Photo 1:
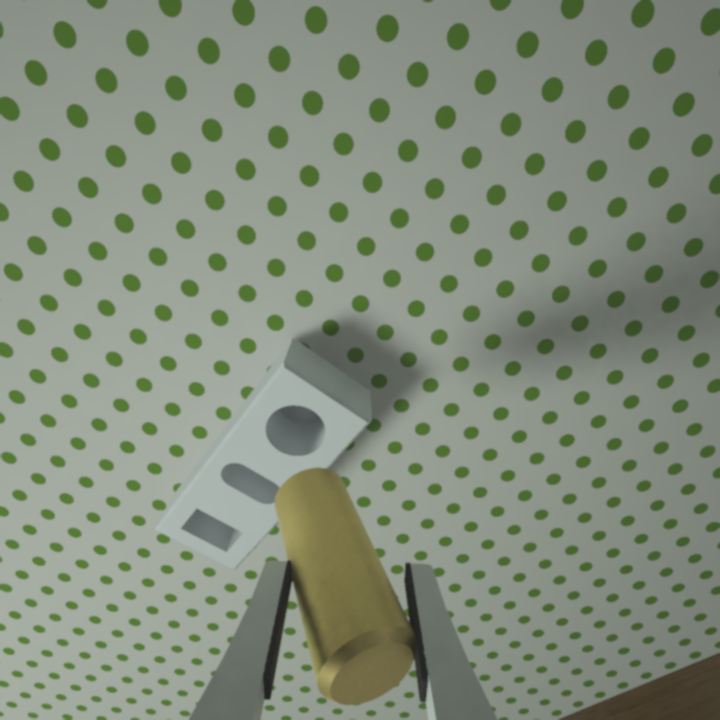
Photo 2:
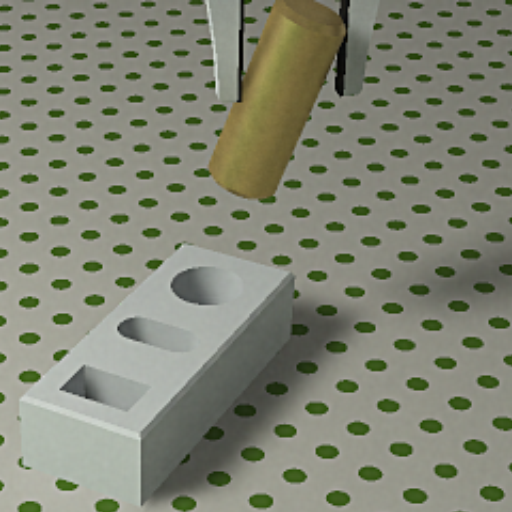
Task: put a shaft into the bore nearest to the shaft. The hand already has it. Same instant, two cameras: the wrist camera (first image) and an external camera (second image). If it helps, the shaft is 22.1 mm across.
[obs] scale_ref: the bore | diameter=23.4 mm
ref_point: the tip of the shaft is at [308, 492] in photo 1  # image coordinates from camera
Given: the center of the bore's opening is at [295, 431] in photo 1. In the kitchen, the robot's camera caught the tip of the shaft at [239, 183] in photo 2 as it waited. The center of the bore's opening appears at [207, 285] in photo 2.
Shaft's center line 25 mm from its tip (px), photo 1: [331, 555]
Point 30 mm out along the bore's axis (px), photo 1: [283, 483]
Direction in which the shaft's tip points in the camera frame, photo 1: [-0.33, -0.40, 0.85]
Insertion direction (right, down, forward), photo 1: [0.00, -0.41, 0.91]
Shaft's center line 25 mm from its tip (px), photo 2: [271, 109]
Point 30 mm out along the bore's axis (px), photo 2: [210, 200]
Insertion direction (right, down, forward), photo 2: [0.02, 0.75, 0.67]
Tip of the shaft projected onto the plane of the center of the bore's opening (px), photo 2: [234, 283]
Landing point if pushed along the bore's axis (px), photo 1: [318, 431]
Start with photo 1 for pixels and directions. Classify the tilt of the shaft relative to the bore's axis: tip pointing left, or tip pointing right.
Left
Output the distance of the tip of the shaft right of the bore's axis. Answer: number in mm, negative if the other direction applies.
+9
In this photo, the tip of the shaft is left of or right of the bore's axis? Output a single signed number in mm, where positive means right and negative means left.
+9
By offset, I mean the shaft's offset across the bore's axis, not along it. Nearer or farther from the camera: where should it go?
farther
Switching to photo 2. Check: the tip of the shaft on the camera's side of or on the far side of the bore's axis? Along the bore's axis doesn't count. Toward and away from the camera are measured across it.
Far side
